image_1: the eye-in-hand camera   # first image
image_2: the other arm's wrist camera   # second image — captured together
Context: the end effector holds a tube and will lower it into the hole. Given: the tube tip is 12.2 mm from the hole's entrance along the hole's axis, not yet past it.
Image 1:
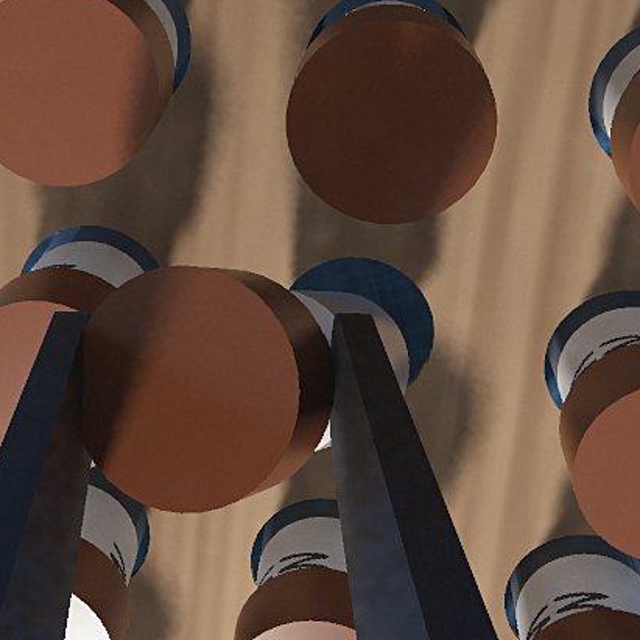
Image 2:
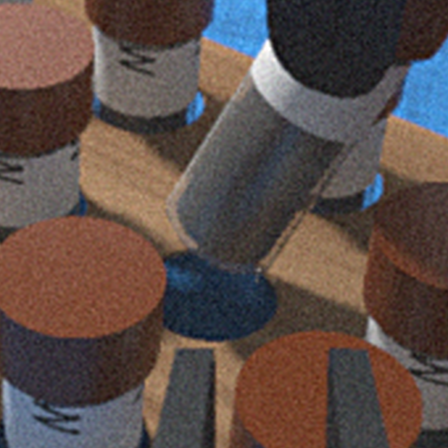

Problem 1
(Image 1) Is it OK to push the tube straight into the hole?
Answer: No. Tilt the tube's rear end 14.4° to the right and 19.6° away from the viewer, pivoting on its tip. Shift the tube 2 mm to the right. Then slide it straight in.
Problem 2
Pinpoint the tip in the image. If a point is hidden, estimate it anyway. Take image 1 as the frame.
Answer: [338, 364]
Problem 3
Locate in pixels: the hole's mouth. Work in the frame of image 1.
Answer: [354, 331]
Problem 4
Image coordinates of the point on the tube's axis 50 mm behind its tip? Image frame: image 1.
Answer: [227, 381]
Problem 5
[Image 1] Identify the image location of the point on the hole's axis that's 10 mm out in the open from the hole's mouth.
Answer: [353, 356]
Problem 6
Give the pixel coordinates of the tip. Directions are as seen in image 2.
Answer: [218, 234]
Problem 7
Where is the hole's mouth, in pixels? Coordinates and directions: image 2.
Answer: [210, 292]
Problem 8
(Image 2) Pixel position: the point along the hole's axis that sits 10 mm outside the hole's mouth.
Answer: [214, 251]
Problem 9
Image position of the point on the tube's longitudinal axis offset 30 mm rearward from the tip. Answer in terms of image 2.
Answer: [303, 106]
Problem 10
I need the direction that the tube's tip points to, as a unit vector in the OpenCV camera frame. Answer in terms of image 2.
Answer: [-0.48, 0.72, 0.51]
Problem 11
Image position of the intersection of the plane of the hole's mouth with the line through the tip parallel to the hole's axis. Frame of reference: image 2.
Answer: [213, 285]
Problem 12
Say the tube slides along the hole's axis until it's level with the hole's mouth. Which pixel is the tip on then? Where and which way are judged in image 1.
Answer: [340, 334]
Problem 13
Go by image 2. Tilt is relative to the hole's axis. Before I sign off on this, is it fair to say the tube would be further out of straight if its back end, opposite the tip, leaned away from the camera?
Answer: Yes
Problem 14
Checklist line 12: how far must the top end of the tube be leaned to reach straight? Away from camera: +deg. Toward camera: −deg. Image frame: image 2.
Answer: -6.1°
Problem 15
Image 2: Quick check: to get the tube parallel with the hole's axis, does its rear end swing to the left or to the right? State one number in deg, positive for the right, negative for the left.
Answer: -23.4
